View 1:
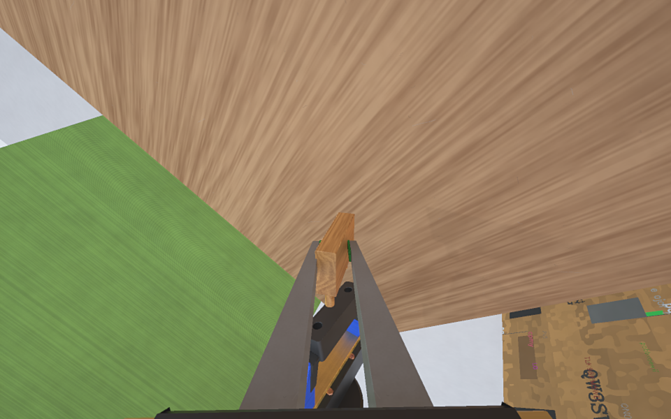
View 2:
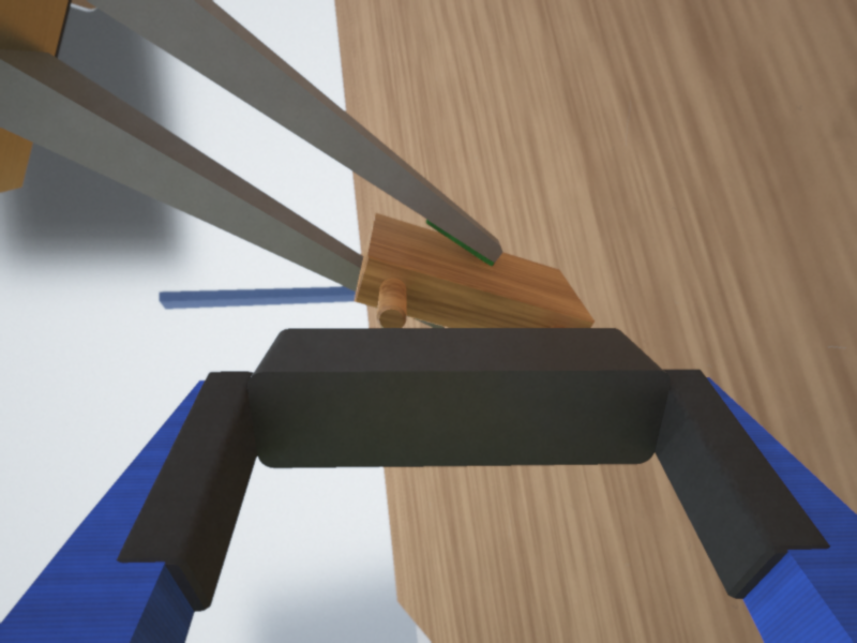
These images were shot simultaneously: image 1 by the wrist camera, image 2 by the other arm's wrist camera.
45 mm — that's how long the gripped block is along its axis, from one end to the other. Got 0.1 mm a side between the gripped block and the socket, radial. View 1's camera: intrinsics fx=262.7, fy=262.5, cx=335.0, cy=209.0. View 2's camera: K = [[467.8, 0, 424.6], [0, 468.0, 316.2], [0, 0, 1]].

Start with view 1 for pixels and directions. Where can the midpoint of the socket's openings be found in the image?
(334, 306)
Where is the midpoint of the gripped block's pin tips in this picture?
(337, 284)
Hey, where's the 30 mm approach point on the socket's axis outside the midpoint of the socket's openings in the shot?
(328, 269)
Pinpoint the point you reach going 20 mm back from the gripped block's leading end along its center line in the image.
(337, 261)
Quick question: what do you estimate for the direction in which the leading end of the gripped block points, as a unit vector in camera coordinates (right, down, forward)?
[0.00, 0.92, 0.39]
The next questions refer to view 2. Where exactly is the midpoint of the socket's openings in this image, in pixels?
(454, 374)
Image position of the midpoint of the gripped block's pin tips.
(485, 345)
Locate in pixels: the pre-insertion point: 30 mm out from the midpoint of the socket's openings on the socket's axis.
(443, 315)
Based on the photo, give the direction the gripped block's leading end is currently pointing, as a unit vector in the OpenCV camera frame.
[0.03, 0.50, -0.87]
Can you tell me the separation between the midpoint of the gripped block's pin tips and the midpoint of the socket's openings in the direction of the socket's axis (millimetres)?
12.9
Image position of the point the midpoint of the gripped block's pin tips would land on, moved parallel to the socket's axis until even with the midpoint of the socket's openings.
(496, 374)
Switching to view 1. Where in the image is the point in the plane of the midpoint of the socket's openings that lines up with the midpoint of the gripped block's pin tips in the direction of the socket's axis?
(339, 299)
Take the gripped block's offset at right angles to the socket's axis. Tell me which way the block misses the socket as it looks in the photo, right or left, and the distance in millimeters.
Right, 4.6 millimeters
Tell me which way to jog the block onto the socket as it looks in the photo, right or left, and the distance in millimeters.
Left, 4.6 millimeters
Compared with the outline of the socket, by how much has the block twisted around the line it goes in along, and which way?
Anticlockwise, 17°.
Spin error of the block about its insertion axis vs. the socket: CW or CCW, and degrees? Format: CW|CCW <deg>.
CCW 17
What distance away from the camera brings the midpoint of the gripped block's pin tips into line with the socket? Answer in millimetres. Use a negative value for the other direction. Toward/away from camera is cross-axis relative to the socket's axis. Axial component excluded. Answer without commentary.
-6.2
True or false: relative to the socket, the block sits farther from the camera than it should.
True
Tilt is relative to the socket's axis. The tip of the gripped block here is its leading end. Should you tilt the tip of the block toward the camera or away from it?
toward
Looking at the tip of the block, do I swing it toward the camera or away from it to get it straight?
Toward
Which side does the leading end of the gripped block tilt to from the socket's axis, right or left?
Left
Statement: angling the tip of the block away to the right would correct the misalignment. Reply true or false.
true
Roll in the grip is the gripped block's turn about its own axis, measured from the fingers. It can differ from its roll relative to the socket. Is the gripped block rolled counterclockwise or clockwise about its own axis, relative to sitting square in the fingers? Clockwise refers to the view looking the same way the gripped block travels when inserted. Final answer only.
Clockwise
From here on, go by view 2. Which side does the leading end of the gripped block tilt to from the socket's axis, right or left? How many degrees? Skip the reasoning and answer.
2° left
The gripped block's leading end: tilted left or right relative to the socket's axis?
Left
